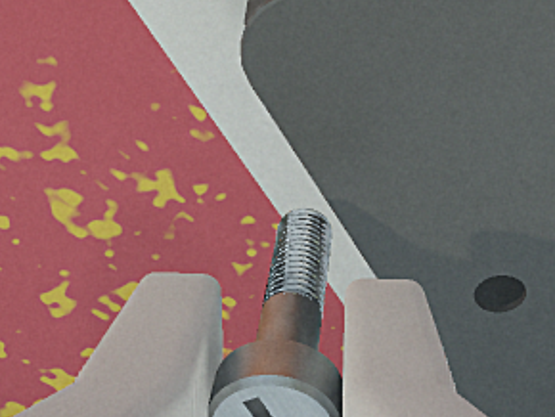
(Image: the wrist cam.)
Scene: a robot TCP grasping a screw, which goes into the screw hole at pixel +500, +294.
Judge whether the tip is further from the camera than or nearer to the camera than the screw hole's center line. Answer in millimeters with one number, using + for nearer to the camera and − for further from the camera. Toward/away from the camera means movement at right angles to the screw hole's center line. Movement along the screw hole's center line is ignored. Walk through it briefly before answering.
Tip at (305, 230), screw hole at (500, 294)
Gap along the axis ≈ 7.8 mm
Pushed straight in, it lands at (307, 195)
Its miss has a component of 105.9 px nearer to the camera
Scale that way ≈ 4.69 px/mm
Offset = 105.9 / 4.69 = 22.6 mm
Final answer: 22.6
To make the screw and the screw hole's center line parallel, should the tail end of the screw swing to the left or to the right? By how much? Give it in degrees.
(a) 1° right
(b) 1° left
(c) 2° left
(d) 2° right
d
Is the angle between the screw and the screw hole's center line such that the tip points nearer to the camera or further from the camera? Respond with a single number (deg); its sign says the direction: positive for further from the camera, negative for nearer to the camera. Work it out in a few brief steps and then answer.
If it were straight, the screw would be seen about 42° from end-on
It's seen about 33° from end-on
Its tail end leans 42 - 33 = 9° nearer to the camera, so its tip points further from the camera
Final answer: 9
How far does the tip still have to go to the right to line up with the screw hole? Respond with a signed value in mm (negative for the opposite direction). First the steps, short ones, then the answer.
Tip at (305, 230), screw hole at (500, 294)
Gap along the axis ≈ 7.8 mm
Pushed straight in, it lands at (307, 195)
Its miss has a component of 187.7 px to the left
Scale that way ≈ 6.36 px/mm
Offset = 187.7 / 6.36 = 29.5 mm
Final answer: 29.5
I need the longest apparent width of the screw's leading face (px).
54 px
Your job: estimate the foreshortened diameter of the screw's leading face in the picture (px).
44 px
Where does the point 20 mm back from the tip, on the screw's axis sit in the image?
(291, 314)
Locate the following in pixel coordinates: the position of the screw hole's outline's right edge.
(526, 293)
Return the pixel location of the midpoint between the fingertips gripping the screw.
(283, 332)
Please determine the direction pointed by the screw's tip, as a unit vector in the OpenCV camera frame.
[-0.01, -0.61, 0.79]
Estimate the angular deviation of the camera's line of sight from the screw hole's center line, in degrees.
46°
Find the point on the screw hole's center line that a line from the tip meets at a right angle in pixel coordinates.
(504, 328)
